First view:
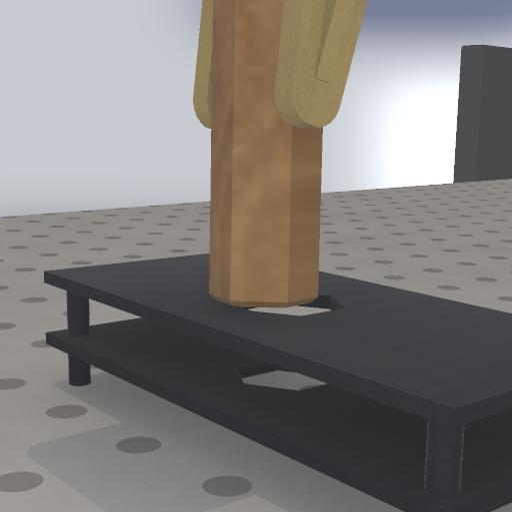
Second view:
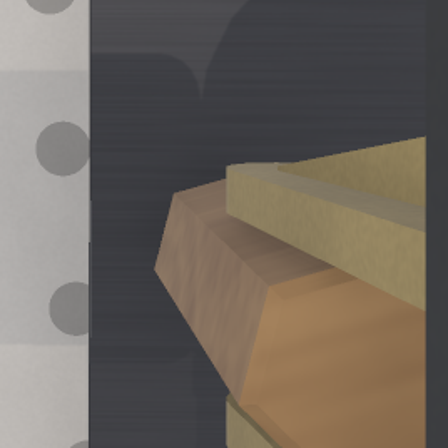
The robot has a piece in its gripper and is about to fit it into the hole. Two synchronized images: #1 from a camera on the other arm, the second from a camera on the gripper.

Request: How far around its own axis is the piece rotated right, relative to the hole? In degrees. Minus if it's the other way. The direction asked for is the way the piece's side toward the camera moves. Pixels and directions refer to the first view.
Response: 16
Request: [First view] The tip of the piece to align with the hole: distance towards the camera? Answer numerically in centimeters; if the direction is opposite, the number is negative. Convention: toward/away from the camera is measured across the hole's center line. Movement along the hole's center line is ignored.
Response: -0.25
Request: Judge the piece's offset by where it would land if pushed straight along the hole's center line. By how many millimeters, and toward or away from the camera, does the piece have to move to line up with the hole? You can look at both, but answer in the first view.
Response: 2.5 mm away from the camera.
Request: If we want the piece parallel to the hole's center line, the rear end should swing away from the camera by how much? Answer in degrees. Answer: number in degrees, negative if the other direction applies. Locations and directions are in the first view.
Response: -4
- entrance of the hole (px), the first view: x=289, y=302
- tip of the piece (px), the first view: x=263, y=301
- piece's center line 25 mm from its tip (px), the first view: x=265, y=171
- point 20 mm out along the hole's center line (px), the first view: x=291, y=201
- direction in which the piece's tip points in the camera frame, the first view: [-0.02, 0.99, 0.12]
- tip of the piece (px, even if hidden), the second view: x=228, y=246
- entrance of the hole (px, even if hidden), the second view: x=268, y=255
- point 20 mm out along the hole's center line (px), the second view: x=292, y=293
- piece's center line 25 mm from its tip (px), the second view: x=264, y=282
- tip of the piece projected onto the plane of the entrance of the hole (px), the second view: x=227, y=245
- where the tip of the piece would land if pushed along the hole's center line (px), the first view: x=263, y=305
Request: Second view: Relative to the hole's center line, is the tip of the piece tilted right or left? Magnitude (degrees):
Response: 3° left
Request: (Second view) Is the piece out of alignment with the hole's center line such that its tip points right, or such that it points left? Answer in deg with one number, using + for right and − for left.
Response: -3
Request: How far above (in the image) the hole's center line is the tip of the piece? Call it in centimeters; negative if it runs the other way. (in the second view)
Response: 0.14
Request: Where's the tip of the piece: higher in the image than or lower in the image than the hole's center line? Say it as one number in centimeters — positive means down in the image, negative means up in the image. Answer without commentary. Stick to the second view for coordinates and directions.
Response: -0.14
